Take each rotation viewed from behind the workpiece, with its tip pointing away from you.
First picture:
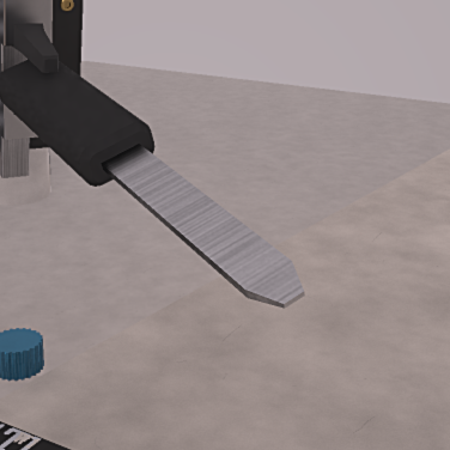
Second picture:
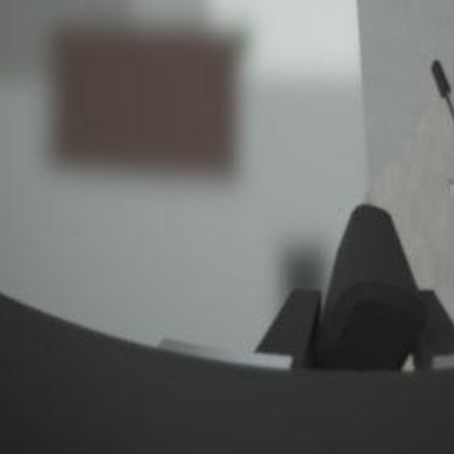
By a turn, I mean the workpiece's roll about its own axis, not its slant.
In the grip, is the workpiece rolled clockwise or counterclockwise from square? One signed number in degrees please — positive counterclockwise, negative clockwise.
-20.2
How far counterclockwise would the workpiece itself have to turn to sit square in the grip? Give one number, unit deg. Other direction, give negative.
+20.2
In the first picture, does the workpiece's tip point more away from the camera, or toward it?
toward
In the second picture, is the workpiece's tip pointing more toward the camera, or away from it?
away
